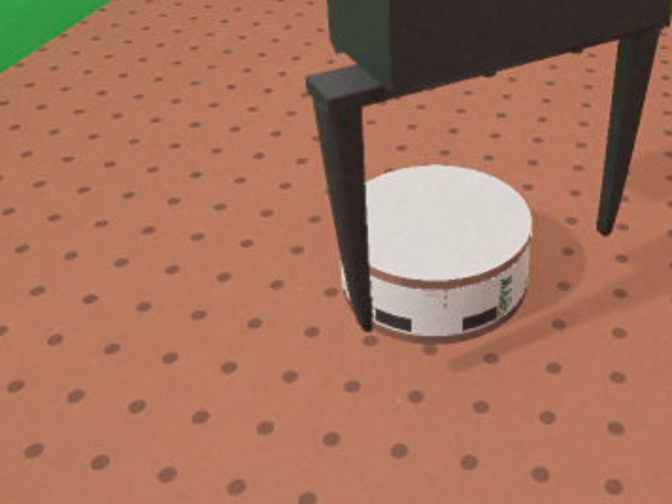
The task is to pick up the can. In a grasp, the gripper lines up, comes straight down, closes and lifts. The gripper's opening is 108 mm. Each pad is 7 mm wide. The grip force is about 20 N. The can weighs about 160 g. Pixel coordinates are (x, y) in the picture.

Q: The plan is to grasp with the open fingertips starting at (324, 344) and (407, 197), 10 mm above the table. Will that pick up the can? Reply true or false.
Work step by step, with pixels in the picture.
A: Way in: clear.
The fingers overlap it by 25 mm from their tips.
They meet a corner or a slope.
That's too steep for friction to hold.
Answer: false
